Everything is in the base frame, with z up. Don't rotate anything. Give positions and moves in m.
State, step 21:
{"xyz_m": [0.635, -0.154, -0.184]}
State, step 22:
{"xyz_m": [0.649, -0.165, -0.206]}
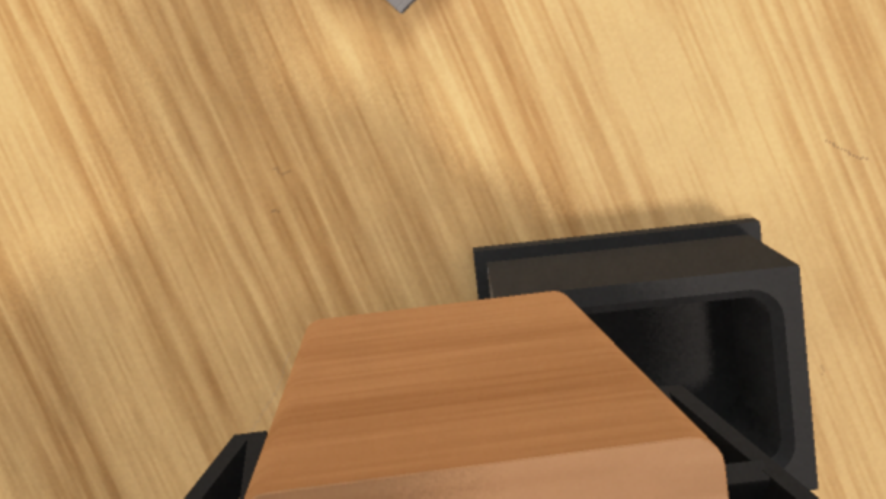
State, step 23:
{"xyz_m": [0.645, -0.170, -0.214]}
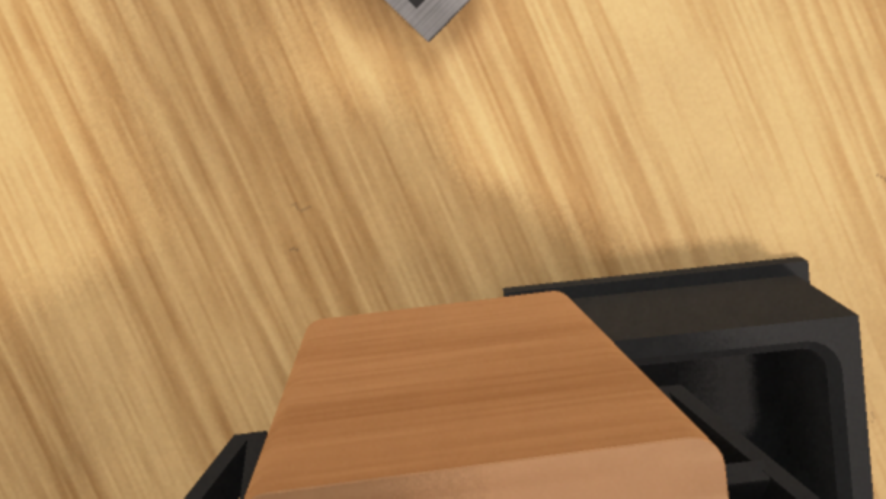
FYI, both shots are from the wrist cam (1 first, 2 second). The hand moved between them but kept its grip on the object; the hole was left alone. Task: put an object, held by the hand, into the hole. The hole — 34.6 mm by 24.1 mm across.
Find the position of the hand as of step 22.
[0.649, -0.165, -0.206]

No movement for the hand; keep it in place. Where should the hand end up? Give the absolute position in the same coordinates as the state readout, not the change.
[0.645, -0.170, -0.214]
